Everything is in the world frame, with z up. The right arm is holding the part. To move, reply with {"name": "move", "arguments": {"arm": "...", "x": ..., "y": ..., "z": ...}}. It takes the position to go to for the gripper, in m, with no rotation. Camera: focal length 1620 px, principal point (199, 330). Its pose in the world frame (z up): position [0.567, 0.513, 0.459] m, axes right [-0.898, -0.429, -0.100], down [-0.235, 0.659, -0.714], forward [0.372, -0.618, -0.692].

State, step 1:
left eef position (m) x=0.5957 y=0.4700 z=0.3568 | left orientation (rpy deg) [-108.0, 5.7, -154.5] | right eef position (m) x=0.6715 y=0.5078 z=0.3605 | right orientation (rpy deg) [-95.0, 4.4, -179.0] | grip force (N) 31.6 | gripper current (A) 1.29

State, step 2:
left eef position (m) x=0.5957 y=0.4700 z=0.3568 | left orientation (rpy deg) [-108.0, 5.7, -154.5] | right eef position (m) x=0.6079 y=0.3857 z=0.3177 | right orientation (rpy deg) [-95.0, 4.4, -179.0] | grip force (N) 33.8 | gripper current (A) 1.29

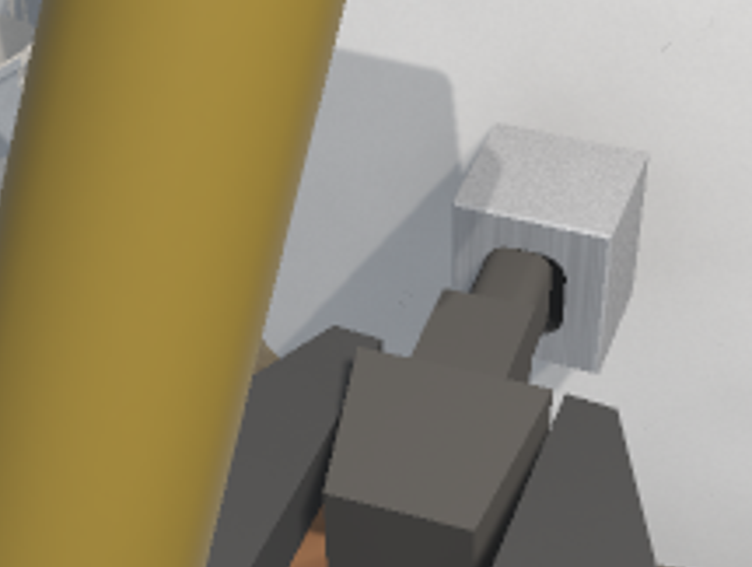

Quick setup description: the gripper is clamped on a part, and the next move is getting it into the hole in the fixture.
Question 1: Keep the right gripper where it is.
{"name": "move", "arguments": {"arm": "right", "x": 0.6079, "y": 0.3857, "z": 0.3177}}
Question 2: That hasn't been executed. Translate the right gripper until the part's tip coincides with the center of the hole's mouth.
{"name": "move", "arguments": {"arm": "right", "x": 0.6068, "y": 0.3852, "z": 0.3167}}
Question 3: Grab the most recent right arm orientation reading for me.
[-95.0, 4.4, -179.0]
